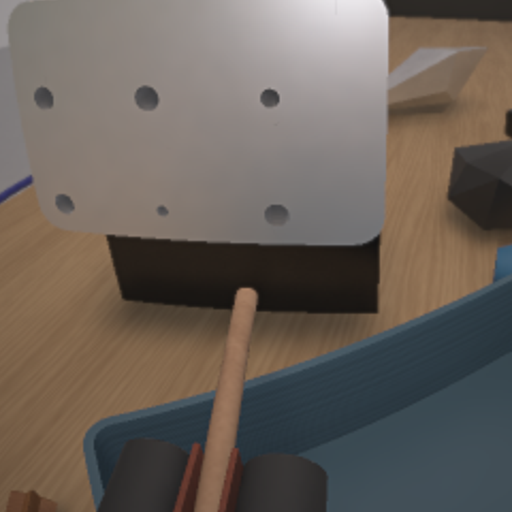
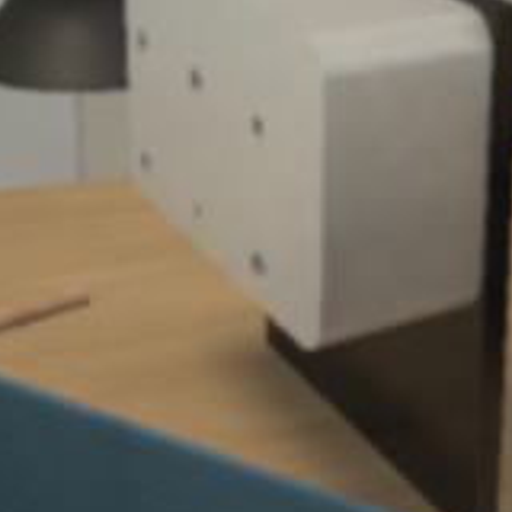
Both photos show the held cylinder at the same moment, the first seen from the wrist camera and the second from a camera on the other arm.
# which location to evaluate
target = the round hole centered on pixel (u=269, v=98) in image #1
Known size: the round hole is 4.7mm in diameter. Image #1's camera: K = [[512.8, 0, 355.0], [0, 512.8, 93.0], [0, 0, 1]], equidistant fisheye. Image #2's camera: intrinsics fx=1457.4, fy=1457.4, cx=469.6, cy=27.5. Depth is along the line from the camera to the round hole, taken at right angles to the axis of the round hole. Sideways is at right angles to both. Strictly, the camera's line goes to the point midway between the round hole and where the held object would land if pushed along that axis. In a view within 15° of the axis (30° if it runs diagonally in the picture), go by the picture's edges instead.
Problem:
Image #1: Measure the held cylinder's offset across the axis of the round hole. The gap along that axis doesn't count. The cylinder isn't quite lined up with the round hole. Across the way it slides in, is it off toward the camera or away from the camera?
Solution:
away
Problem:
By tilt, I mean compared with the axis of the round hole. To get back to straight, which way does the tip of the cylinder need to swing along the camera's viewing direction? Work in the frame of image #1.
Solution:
Away from the camera
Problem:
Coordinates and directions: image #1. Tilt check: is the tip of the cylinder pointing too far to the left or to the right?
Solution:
left
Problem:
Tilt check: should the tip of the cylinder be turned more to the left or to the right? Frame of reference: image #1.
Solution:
right
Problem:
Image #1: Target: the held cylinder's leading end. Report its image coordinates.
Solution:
(247, 295)
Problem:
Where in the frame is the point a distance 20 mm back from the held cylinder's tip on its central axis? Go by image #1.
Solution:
(232, 372)
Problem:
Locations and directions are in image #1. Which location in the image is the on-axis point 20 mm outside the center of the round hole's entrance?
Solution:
(254, 126)
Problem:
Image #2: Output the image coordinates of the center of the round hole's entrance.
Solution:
(257, 127)
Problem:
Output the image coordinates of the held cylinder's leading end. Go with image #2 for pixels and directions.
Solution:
(86, 294)
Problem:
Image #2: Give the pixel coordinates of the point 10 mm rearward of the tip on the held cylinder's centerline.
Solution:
(37, 309)
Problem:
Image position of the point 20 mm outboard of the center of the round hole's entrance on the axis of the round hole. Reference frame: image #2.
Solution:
(165, 144)
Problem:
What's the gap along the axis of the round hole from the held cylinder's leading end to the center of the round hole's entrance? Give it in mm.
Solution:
37 mm
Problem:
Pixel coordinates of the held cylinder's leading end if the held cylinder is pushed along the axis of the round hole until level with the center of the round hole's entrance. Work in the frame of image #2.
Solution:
(256, 254)
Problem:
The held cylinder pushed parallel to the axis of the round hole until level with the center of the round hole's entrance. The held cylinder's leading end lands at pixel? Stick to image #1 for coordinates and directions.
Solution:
(272, 207)
